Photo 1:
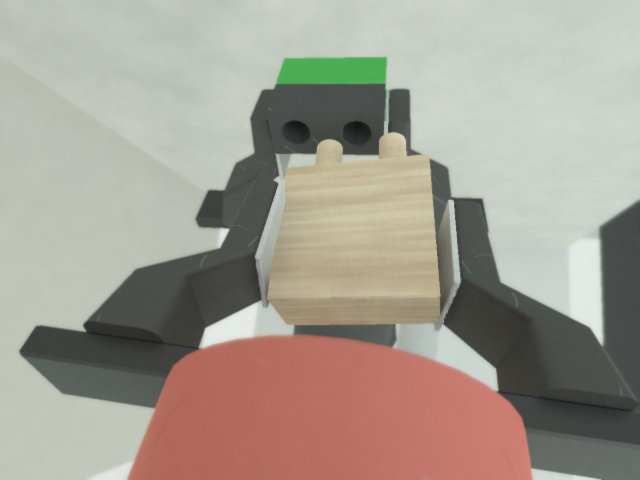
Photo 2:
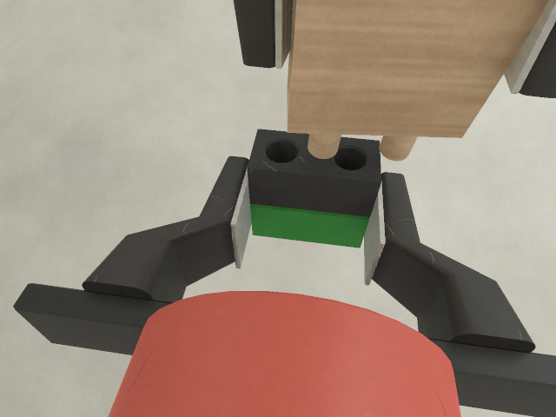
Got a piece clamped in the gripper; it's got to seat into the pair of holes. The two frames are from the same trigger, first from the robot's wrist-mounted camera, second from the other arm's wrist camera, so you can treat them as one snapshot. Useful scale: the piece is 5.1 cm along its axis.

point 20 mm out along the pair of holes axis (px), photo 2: (323, 84)
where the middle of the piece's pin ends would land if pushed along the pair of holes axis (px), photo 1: (361, 136)
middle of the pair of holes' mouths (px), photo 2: (315, 153)
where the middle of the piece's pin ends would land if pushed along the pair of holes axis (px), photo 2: (355, 159)

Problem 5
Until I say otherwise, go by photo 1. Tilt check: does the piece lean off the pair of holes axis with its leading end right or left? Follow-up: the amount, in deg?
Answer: 3 degrees left
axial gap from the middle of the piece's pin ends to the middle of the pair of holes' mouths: 0.0034 m
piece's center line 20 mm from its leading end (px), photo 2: (379, 83)
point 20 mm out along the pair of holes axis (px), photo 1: (317, 182)

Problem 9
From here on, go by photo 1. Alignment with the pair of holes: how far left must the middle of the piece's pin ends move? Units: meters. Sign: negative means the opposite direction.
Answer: 0.0102

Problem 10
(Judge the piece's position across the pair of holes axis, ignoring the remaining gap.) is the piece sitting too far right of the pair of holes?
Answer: yes
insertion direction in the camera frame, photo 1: [0.12, -0.78, 0.62]
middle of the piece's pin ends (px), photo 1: (360, 144)
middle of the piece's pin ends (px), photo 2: (358, 149)

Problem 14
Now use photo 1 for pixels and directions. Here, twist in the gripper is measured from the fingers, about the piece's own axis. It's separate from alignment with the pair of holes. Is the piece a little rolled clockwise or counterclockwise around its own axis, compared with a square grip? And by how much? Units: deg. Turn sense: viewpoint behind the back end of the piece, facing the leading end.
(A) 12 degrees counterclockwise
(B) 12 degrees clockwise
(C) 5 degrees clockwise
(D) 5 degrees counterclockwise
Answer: A

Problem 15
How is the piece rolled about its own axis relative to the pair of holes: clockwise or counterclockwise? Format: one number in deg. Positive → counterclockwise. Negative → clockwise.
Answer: 7

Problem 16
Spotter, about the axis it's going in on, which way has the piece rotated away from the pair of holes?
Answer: Counterclockwise

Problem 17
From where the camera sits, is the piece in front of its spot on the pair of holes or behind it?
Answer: in front

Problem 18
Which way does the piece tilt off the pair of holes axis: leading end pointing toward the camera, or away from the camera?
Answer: toward

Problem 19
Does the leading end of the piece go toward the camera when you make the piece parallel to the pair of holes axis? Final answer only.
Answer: no
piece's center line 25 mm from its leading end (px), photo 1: (358, 216)
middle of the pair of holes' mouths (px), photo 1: (326, 134)
